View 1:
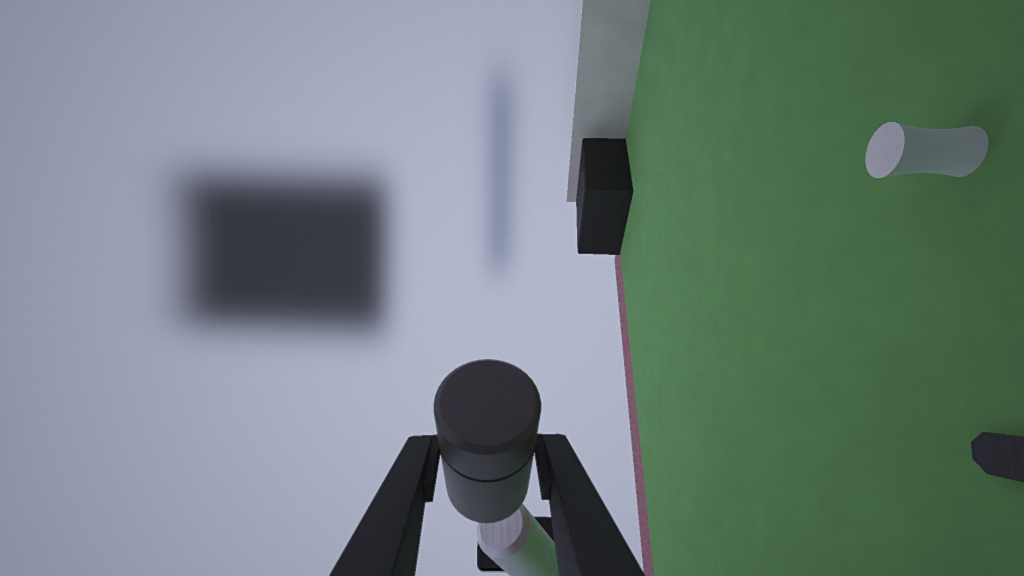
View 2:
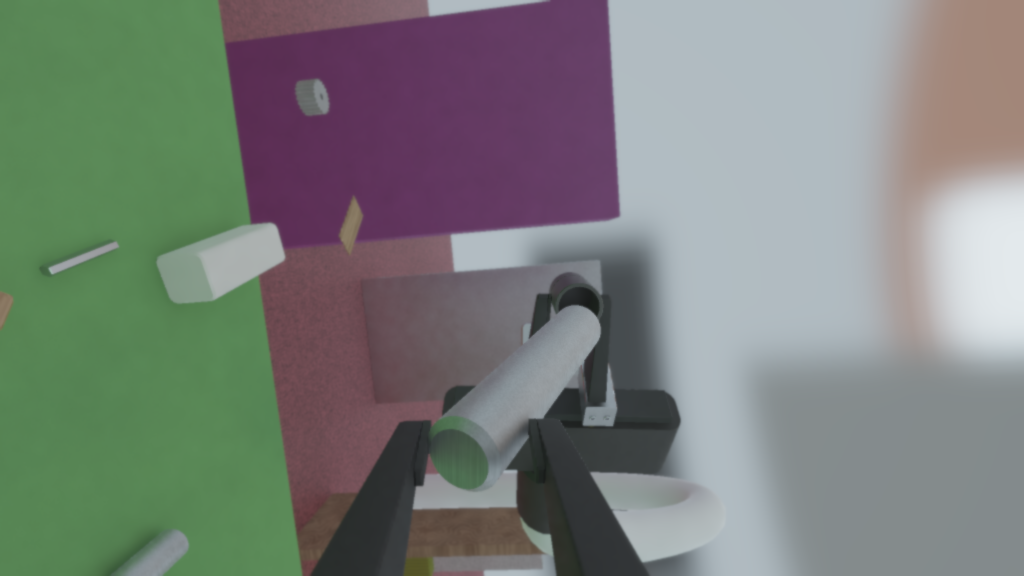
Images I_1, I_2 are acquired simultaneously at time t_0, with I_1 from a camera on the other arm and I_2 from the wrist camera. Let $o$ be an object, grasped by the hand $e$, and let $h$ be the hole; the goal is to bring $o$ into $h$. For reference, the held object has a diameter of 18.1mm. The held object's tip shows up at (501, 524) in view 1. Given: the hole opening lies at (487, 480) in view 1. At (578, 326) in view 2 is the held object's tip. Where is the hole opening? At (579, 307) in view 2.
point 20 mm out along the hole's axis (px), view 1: (487, 506)
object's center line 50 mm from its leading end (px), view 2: (530, 380)
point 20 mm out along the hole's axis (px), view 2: (585, 316)
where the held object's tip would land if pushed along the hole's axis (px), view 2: (569, 310)
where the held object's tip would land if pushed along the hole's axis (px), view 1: (503, 485)
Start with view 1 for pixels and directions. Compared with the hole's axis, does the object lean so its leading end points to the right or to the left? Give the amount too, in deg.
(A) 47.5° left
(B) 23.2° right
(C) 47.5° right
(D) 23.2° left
D
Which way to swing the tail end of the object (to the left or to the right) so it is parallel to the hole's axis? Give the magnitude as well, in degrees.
left, 23.2°
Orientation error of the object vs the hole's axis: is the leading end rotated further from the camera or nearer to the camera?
further
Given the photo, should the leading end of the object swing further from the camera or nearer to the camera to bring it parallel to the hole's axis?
nearer
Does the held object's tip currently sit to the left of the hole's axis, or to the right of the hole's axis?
right
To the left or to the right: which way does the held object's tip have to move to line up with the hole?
left
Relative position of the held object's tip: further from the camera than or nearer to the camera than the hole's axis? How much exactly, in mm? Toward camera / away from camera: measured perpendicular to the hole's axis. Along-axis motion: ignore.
nearer, 1.4 mm
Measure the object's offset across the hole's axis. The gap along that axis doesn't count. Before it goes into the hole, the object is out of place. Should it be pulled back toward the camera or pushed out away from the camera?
Pushed out
